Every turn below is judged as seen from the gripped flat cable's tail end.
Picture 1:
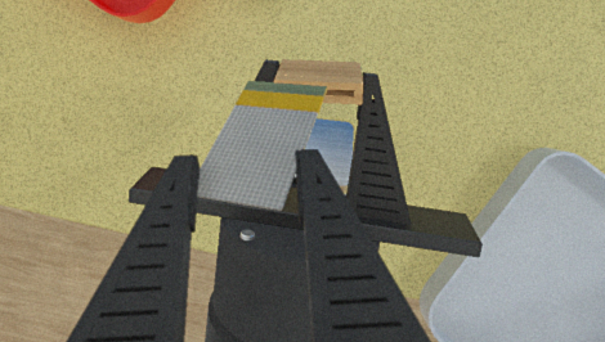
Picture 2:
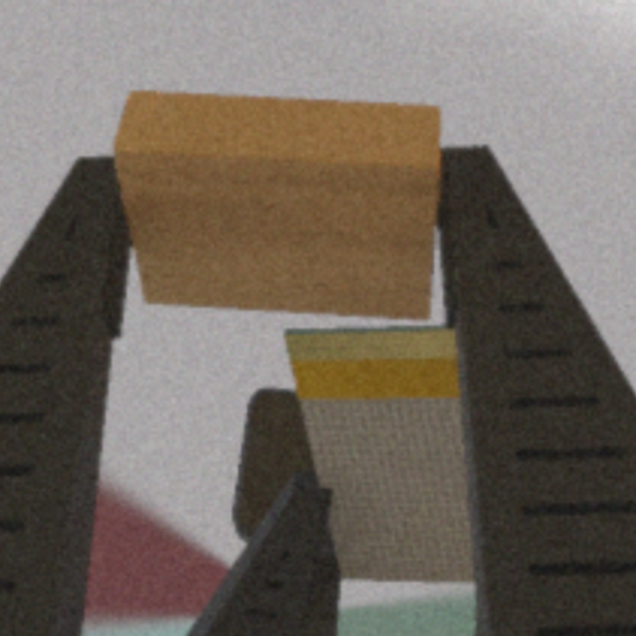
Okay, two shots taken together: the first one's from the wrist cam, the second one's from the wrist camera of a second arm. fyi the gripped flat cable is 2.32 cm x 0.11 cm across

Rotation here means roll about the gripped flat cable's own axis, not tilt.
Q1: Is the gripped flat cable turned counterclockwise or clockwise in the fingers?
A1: counterclockwise
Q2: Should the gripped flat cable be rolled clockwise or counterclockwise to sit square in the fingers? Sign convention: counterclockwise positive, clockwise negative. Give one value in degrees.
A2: -10
